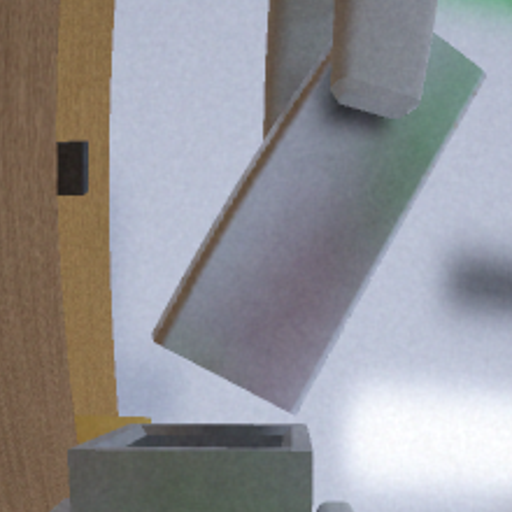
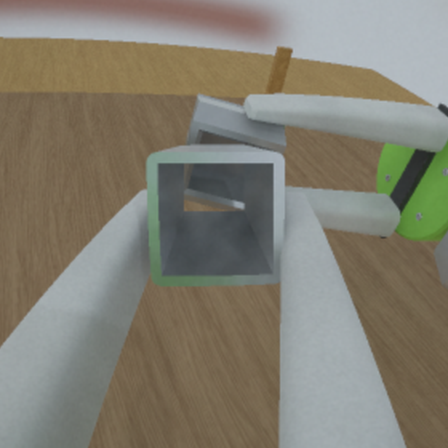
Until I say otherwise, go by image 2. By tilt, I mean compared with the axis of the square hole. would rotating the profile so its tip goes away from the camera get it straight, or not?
no
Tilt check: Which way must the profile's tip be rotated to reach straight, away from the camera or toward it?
The tip must be rotated 28° toward the camera.
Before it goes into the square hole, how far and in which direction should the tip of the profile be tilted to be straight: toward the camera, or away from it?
28° toward the camera
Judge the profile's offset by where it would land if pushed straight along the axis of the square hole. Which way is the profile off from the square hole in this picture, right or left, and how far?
Left, 5 mm
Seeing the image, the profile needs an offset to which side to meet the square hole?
The right
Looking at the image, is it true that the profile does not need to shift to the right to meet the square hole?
No
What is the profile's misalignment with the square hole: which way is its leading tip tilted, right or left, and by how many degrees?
Left, 2 degrees
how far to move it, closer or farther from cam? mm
farther, 3 mm
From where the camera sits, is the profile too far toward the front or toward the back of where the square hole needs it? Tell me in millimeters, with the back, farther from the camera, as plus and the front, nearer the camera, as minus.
-3 mm
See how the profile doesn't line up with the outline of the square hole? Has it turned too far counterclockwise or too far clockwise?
counterclockwise
